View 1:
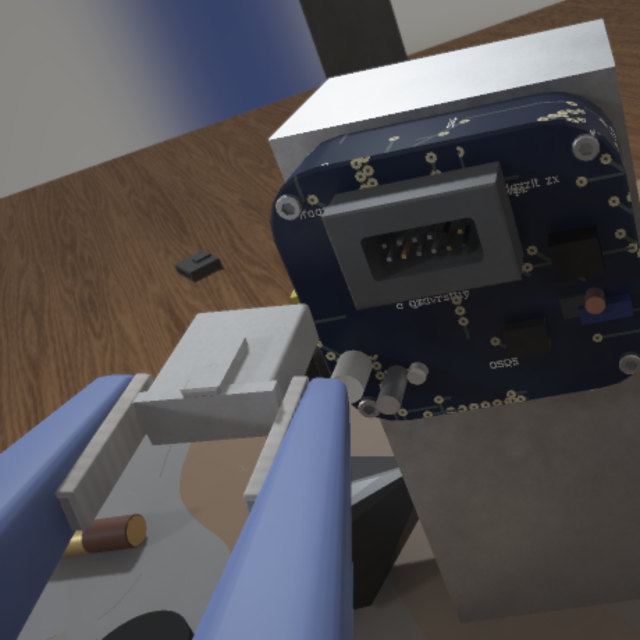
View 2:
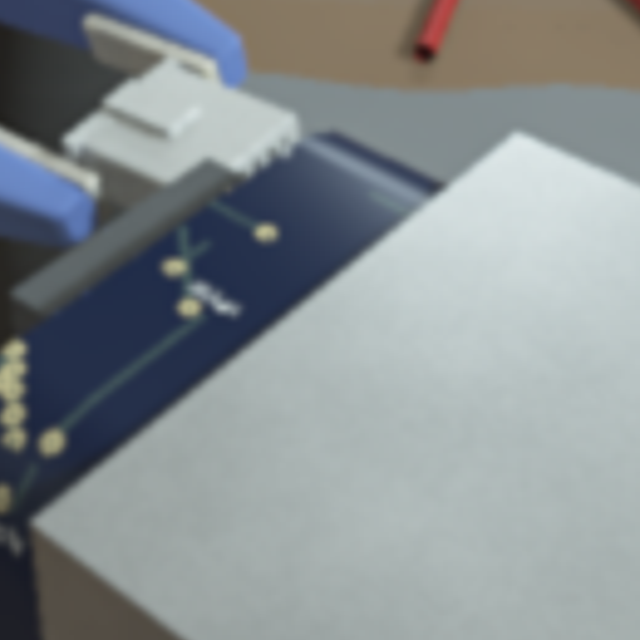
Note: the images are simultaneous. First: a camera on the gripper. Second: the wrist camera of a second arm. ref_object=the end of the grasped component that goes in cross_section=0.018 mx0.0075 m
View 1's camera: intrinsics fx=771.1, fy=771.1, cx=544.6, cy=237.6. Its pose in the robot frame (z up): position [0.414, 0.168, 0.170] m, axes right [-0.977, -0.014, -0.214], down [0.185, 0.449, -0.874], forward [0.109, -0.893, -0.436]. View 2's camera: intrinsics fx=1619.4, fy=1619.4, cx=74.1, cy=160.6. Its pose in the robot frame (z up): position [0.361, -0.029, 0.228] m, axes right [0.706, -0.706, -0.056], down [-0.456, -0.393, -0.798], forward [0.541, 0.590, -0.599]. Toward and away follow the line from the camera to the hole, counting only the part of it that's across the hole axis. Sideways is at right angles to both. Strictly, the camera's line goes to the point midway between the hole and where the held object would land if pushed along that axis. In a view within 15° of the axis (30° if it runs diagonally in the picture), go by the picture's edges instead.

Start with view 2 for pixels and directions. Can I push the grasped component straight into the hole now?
Not yet. Swing the grasped component's tail end 3° up in the image and 3° toward the camera, pivoting on its leading end. Roll it 6° counterclockwise, as seen from its tail end. Move the grasped component 17.2 mm down in the image and 22.5 mm toward the camera. Then guide it straight in.
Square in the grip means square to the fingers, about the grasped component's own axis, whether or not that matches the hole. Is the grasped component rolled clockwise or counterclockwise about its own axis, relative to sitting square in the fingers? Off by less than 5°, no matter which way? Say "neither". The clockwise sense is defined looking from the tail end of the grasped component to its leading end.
counterclockwise
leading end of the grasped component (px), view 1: (258, 326)
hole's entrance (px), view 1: (422, 250)
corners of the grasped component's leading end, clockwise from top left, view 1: (195, 312), (308, 302), (320, 340), (211, 349)
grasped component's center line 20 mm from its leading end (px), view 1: (212, 416)
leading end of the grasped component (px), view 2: (251, 180)
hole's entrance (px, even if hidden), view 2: (114, 286)
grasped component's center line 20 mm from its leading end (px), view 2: (125, 124)
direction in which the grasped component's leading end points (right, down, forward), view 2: [0.70, 0.33, -0.63]
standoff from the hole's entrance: 5.3 mm
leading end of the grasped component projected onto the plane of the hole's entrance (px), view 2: (287, 198)
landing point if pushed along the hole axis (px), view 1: (269, 308)
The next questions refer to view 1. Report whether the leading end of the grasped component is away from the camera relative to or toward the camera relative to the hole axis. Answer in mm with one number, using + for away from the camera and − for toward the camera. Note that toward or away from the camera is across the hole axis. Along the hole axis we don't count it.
22.2
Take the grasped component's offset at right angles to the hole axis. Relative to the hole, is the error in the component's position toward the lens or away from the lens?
Away from the lens
